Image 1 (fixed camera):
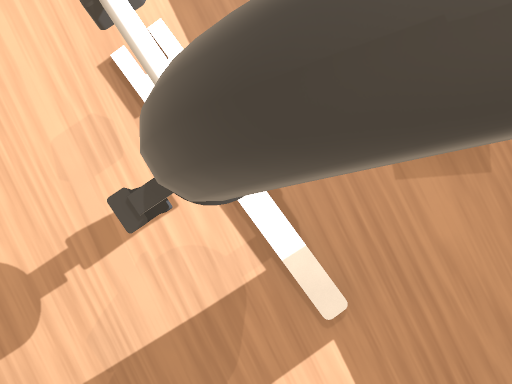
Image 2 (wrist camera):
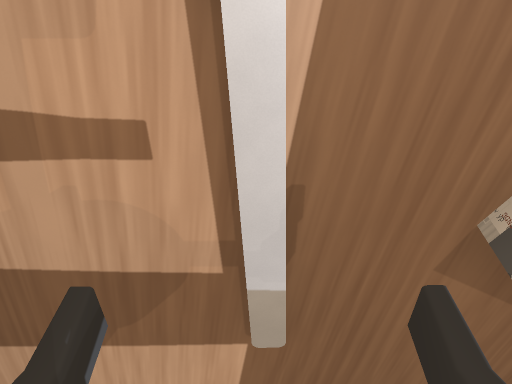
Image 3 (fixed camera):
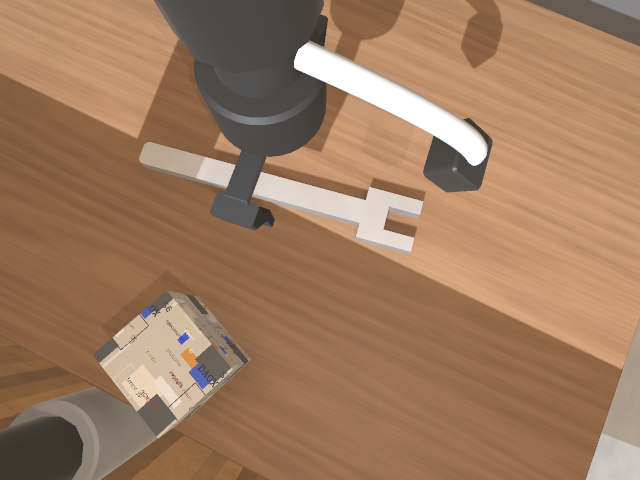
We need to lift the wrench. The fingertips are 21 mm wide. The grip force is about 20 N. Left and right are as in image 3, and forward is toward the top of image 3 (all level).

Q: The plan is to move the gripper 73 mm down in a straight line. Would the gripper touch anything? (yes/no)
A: no
